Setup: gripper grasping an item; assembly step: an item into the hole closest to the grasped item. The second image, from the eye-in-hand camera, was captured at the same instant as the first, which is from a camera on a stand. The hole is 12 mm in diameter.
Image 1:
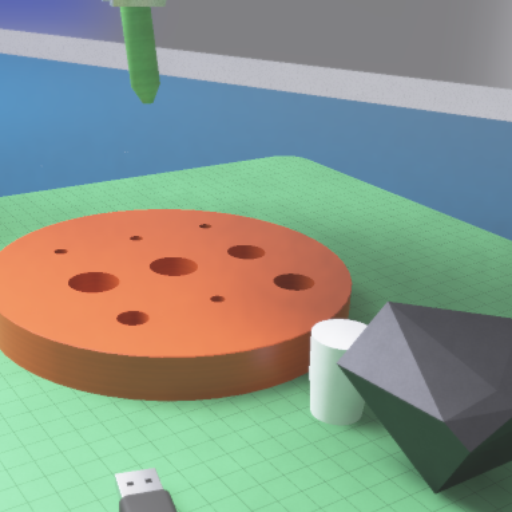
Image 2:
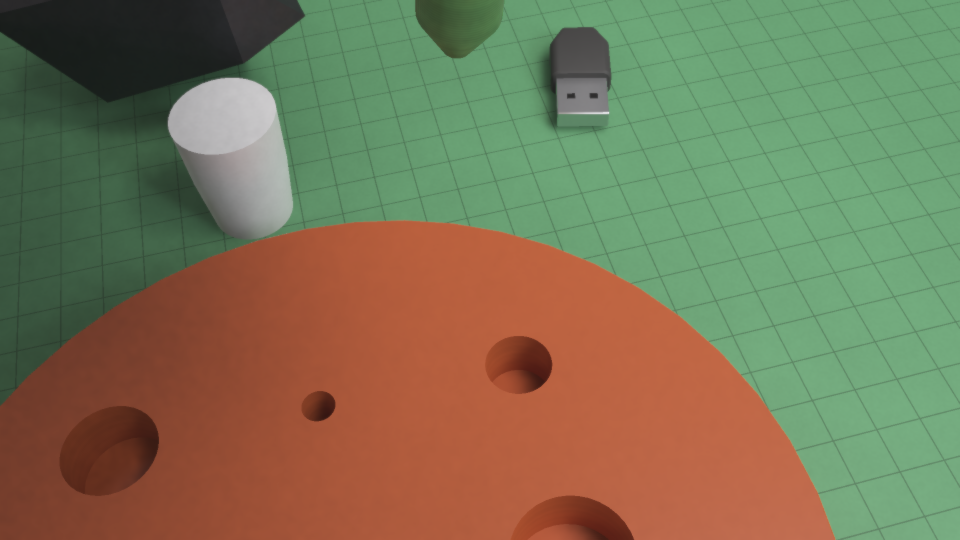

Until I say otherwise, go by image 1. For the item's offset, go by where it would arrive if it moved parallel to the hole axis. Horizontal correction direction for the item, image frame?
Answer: left
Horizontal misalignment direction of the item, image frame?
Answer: right
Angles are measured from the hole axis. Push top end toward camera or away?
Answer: toward
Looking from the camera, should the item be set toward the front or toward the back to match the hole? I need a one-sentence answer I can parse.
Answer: It should be set toward the front.
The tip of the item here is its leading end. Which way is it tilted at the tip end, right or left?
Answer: right
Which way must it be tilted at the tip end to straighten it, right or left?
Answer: left
